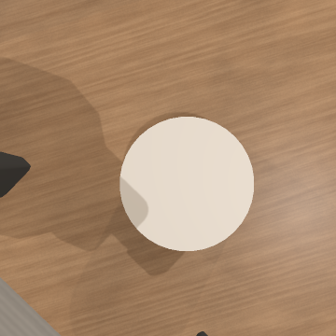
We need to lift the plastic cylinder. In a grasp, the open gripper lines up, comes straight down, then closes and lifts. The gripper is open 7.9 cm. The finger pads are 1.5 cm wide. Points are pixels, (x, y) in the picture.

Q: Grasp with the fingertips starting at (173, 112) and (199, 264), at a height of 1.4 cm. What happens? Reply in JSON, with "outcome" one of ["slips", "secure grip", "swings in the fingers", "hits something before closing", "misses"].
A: {"outcome": "secure grip"}
